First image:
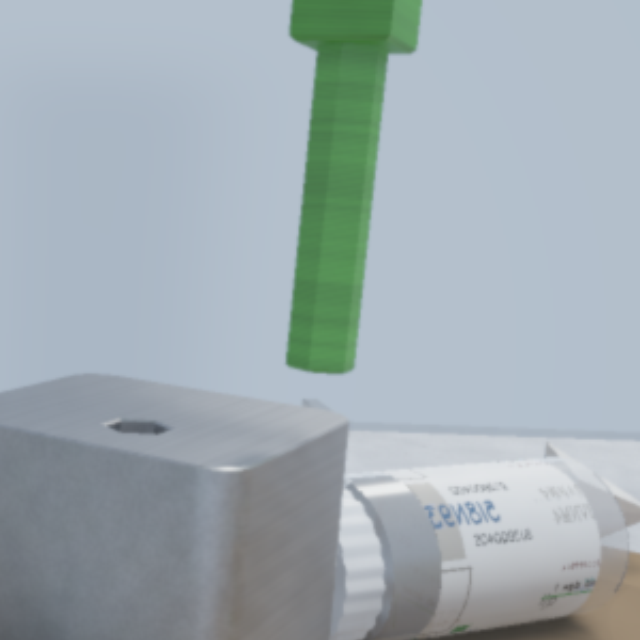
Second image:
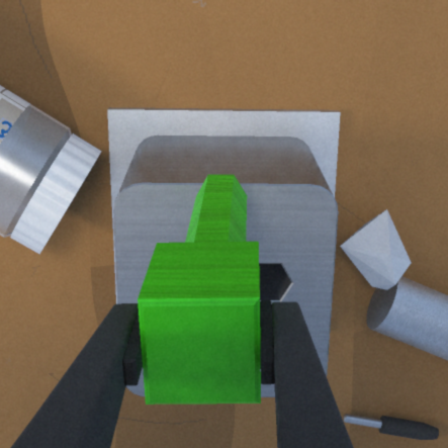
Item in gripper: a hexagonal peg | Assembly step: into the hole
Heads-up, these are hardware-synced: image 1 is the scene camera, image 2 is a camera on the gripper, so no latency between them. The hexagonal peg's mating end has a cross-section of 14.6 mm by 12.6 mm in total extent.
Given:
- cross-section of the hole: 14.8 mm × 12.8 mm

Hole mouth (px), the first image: (138, 426)
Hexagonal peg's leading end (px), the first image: (319, 369)
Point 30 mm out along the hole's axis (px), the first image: (146, 289)
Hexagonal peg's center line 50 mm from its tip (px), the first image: (344, 129)
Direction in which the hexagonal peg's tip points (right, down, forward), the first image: [-0.07, 0.99, 0.12]
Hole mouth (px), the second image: (269, 283)
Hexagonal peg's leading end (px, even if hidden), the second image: (221, 195)
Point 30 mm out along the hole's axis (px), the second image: (276, 324)
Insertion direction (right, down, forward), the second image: [-0.03, -0.37, 0.93]
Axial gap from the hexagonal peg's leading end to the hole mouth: 15 mm
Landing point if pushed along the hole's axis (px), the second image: (221, 180)
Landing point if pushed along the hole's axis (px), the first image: (313, 440)
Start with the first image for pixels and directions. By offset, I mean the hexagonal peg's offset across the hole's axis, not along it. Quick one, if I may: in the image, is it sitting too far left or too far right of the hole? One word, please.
right
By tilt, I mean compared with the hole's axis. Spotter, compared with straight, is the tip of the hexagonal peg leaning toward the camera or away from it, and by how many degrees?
Toward the camera, 2°
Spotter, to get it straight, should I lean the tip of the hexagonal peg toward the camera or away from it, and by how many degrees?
Away from the camera, 2°
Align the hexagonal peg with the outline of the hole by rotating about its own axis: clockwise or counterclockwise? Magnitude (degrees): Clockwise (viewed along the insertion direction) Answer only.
Clockwise, 2°
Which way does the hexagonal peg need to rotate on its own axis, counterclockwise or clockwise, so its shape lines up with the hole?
Clockwise
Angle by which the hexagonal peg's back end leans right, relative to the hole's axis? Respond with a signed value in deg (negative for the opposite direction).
1
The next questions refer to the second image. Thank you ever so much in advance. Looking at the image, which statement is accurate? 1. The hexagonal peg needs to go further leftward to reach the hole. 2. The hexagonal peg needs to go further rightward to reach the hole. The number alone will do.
2
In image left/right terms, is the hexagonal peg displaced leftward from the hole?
Yes
